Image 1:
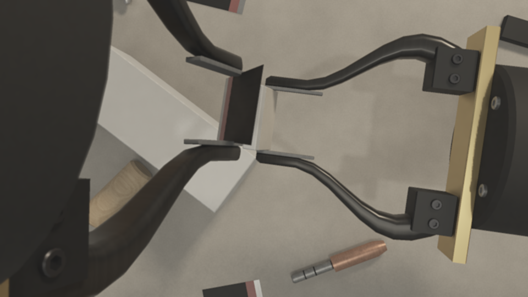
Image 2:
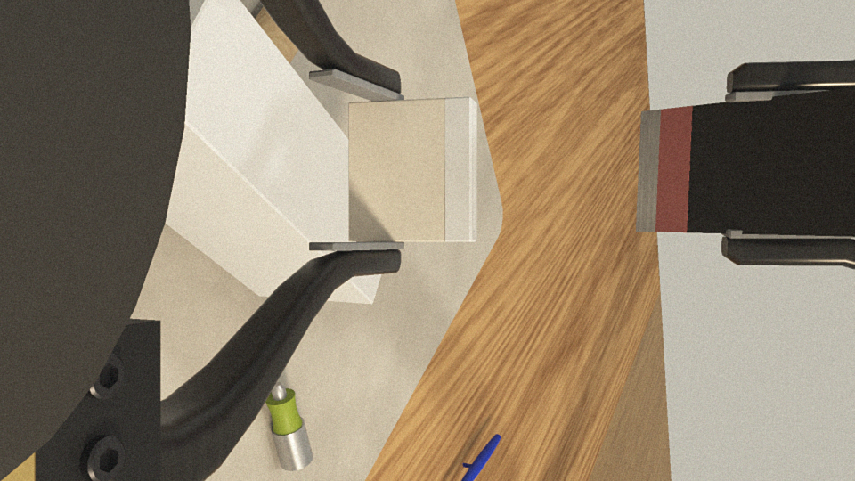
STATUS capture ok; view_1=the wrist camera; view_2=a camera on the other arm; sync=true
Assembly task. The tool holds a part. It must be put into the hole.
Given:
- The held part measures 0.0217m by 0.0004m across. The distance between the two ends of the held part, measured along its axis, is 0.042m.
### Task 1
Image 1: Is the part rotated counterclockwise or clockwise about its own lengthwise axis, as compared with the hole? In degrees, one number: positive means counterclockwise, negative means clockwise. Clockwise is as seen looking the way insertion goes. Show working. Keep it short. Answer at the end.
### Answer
Across its tip, its midline runs from (217, 138) to (226, 80)
Matched to the hole, that would run from (218, 138) to (225, 79)
So it's rolled about 2° clockwise
Final answer: -2
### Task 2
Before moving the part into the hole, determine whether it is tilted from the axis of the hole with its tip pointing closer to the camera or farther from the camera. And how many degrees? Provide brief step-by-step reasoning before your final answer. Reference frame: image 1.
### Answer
Tip at (221, 109)
30 mm back along its center line: (245, 106)
If it were straight, that would be at (183, 101)
The difference has a component of 54.6 px closer to the camera
At about 3.24 px/mm, that's 54.6 / 3.24 = 16.9 mm
Its rear end leans asin(16.9 / 30) = 34° that way, so its tip points farther from the camera
Final answer: farther, 34°
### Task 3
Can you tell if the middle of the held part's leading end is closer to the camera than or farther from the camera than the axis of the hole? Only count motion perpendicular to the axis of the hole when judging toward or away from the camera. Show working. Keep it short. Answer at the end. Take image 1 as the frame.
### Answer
Image 1: tip at (221, 109), hole at (252, 117)
Image 2: tip at (639, 171), hole at (474, 170)
Let g be the gap along the axis, d the offset away from image 1's camera, and s the offset downward in image 1
s ≈ -0.5 mm
In image 1 it looks 11.0 mm out along the axis: 0.31 g + 0.95 d = 11.0
In image 2 it looks 29.6 mm out along the axis: 0.98 g + 0.18 d + 0.03 s = 29.6
Solving: g = 29.9 mm, d = 1.8 mm
Final answer: farther
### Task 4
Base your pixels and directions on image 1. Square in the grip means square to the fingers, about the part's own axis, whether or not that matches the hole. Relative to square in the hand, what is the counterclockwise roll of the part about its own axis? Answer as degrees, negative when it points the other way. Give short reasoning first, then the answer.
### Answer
Across its tip, its midline runs from (217, 138) to (226, 80)
Square in the fingers, that would run from (220, 139) to (222, 79)
So it's rolled about 7° clockwise
Final answer: -7
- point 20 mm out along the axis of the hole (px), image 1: (236, 113)
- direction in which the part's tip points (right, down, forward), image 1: [-0.32, -0.05, 0.95]
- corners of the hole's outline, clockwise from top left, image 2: (473, 109), (475, 111), (475, 230), (473, 230)
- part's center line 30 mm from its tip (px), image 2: (812, 163)
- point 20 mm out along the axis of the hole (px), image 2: (583, 168)
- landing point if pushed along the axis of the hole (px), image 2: (476, 174)
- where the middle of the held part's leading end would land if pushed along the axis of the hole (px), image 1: (248, 114)
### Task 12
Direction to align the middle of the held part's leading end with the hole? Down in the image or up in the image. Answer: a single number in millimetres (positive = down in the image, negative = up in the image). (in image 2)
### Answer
-0.9
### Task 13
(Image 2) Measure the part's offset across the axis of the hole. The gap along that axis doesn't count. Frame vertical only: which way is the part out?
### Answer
Toward the bottom
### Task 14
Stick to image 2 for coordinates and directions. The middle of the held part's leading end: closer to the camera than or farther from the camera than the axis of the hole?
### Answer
farther
